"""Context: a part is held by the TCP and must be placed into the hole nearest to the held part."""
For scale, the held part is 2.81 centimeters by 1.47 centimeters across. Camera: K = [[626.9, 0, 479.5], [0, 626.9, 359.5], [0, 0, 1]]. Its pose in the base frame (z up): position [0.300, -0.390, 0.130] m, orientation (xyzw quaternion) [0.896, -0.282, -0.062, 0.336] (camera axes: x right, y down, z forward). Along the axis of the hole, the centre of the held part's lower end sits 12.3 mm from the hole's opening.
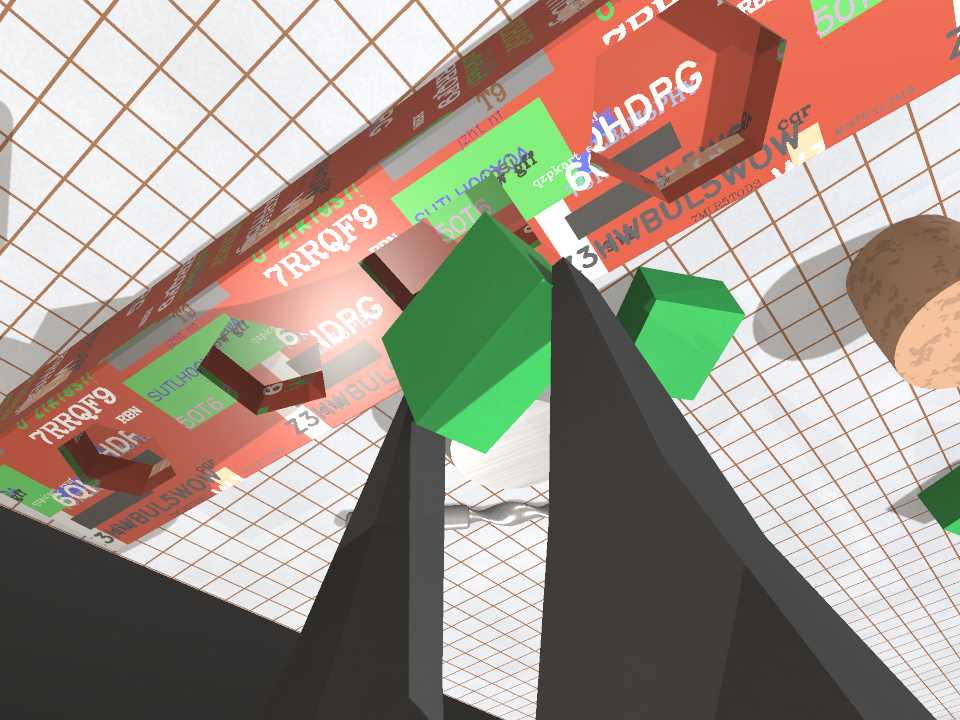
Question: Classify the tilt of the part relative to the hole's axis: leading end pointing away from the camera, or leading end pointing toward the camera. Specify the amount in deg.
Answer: 2° away
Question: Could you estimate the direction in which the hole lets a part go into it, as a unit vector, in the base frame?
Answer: [0.00, 0.00, -1.00]
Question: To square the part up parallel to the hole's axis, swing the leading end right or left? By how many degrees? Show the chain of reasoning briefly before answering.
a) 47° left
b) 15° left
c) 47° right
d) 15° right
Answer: Leading end at (462, 296)
20 mm back along its center line: (504, 361)
If it were straight, that would be at (469, 370)
The difference has a component of 35.2 px right
At about 6.62 px/mm, that's 35.2 / 6.62 = 5.3 mm
Its rear end leans asin(5.3 / 20) = 15° that way, so its leading end points left
Final answer: d
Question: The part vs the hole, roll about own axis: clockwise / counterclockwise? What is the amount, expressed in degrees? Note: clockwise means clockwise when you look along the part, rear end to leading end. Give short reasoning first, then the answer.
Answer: Across its leading end, its midline runs from (413, 354) to (514, 234)
Matched to the hole, that would run from (400, 345) to (525, 245)
So it's rolled about 14° counterclockwise
Final answer: 14° counterclockwise
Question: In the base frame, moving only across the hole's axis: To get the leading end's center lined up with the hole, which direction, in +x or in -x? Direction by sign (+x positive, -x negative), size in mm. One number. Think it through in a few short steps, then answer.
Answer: Move right ≈ -1.5 mm, along [0.86, -0.51, 0.00]
Move away from the camera ≈ -1.6 mm, along [-0.51, -0.86, 0.00]
x: -1.5 × 0.86 + -1.6 × -0.51 = -0.5 mm
Final answer: -0.5
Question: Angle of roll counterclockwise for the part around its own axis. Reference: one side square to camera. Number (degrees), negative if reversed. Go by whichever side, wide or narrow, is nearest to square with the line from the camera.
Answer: 21
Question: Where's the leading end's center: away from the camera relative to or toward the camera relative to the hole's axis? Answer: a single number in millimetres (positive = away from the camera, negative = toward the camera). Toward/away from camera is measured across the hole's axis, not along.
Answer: 1.6
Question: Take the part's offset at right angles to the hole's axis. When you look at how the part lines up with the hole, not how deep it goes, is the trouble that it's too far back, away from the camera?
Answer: Yes
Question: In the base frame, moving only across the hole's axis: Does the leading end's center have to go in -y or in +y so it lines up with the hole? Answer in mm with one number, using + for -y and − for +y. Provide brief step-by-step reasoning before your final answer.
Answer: Move right ≈ -1.5 mm, along [0.86, -0.51, 0.00]
Move away from the camera ≈ -1.6 mm, along [-0.51, -0.86, 0.00]
y: -1.5 × -0.51 + -1.6 × -0.86 = 2.1 mm
Final answer: -2.1
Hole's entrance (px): (449, 253)
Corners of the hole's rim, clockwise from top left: (357, 262), (493, 173), (541, 244), (412, 321)
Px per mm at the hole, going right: 5.3
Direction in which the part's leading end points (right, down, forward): [-0.34, -0.57, 0.75]
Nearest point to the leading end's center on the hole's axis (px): (452, 289)
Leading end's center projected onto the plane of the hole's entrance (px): (458, 260)
